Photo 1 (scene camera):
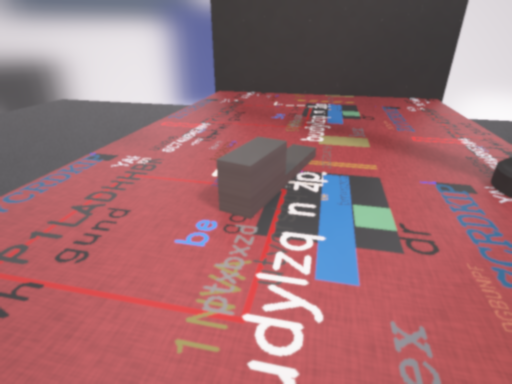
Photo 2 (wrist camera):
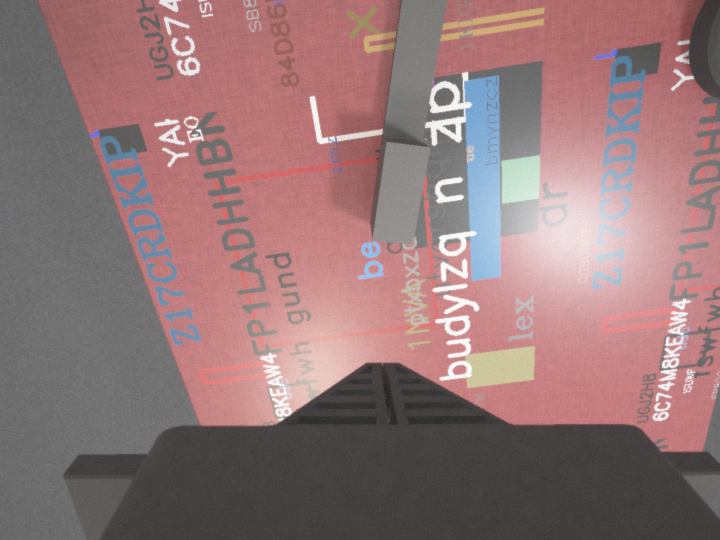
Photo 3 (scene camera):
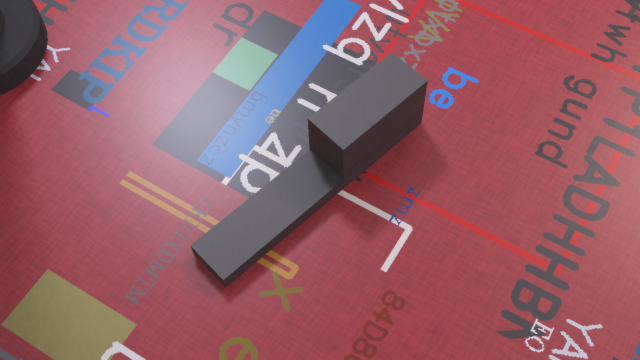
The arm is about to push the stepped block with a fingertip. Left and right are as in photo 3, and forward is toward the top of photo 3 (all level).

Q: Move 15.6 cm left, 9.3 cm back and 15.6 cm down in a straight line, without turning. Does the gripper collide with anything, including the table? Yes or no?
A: No
